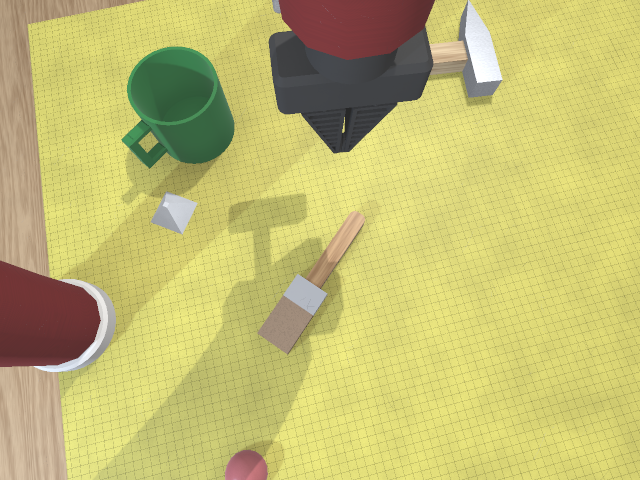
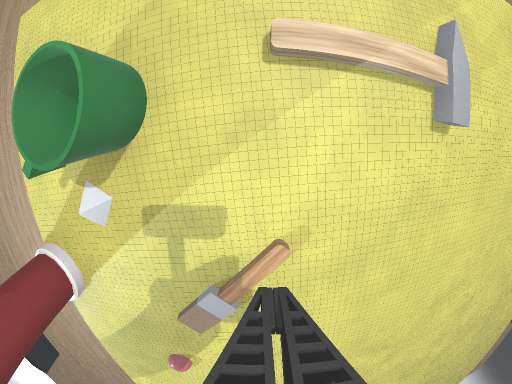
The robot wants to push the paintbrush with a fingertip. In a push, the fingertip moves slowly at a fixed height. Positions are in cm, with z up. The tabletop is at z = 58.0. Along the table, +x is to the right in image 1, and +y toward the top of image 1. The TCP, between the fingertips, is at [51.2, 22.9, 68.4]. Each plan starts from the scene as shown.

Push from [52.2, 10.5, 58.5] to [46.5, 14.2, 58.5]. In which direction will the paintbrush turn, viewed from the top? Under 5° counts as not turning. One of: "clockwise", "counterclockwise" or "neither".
counterclockwise

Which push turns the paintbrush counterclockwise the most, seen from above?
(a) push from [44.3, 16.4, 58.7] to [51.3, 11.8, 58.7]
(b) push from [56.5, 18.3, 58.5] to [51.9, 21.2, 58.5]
(b)

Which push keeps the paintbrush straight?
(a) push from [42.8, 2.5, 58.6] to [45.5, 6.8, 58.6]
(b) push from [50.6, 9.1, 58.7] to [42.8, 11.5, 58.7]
(a)

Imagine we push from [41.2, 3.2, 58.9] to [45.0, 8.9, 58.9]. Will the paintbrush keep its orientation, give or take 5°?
Yes

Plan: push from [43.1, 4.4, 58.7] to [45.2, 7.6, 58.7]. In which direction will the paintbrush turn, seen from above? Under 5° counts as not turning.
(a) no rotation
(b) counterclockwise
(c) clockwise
a

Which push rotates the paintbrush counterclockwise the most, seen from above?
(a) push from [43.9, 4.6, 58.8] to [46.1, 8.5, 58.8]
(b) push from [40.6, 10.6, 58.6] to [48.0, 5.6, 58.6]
(b)

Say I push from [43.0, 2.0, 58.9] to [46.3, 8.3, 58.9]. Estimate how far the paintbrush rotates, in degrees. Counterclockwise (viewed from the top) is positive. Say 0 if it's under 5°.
0

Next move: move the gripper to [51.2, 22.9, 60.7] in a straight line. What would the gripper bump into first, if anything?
Nothing

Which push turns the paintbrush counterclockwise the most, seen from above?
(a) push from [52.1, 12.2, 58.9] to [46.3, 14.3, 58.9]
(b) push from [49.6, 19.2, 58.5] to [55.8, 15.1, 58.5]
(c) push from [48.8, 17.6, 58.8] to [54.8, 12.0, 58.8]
(a)

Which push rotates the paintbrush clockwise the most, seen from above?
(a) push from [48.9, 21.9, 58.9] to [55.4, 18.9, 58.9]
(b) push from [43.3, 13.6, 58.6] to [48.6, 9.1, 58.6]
(a)
